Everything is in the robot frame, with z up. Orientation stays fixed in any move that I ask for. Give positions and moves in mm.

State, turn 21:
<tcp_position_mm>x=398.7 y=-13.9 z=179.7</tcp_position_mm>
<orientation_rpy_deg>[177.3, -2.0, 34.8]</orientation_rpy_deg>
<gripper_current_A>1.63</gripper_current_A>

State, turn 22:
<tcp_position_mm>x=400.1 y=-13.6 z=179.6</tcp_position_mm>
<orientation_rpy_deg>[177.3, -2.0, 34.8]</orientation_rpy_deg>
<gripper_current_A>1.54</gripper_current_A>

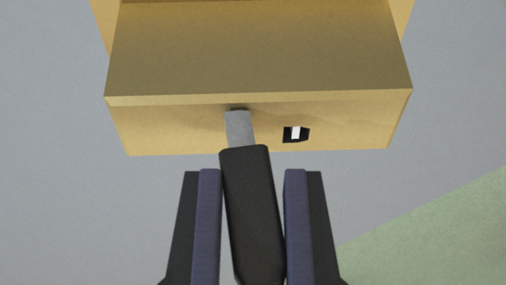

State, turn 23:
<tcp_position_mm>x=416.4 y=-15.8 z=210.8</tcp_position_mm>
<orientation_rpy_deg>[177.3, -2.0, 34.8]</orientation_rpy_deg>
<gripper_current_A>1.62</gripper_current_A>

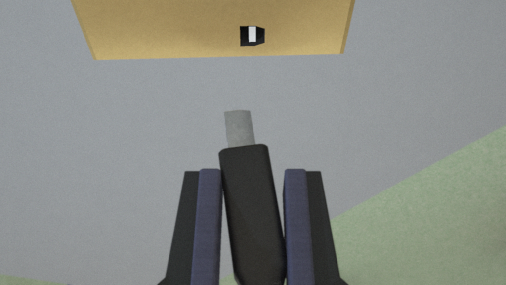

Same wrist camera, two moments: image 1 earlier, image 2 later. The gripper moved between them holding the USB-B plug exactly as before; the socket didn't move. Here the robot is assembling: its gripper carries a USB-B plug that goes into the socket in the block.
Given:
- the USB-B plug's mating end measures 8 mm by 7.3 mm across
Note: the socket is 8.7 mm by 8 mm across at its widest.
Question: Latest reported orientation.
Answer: [177.3, -2.0, 34.8]

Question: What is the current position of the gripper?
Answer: x=416.4 y=-15.8 z=210.8

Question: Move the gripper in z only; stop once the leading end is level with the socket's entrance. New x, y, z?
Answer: x=416.4 y=-15.8 z=178.7
